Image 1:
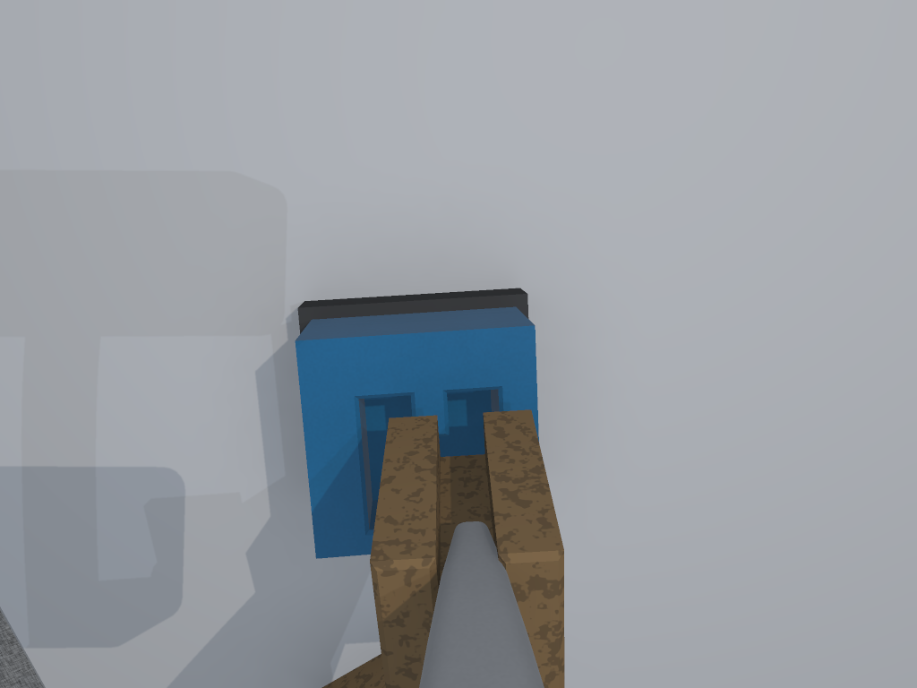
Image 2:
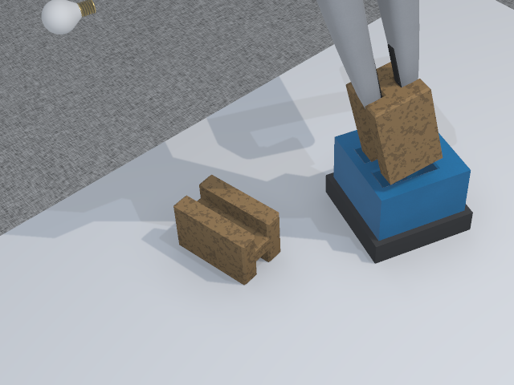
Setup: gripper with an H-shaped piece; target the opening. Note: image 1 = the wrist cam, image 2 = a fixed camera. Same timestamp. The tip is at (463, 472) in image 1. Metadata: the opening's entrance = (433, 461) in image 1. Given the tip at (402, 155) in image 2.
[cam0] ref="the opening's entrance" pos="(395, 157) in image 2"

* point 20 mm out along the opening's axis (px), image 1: (436, 491)
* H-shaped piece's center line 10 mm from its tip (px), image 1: (464, 495)
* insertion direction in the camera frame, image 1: [-0.07, -0.19, 0.98]
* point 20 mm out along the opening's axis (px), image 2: (397, 132)
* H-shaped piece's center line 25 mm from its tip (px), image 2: (395, 124)
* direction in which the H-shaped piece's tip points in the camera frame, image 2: [0.25, 0.66, 0.70]
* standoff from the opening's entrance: 8.0 mm
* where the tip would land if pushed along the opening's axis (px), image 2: (401, 165)
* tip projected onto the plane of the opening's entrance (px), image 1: (461, 461)
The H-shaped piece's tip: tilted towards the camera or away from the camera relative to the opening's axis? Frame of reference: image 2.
away
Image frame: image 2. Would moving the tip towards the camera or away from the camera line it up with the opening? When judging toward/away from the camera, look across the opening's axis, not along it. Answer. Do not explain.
away
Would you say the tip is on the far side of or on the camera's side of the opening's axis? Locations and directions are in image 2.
camera's side
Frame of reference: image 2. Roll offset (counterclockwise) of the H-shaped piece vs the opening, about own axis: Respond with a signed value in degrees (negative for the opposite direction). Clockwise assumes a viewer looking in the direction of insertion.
1
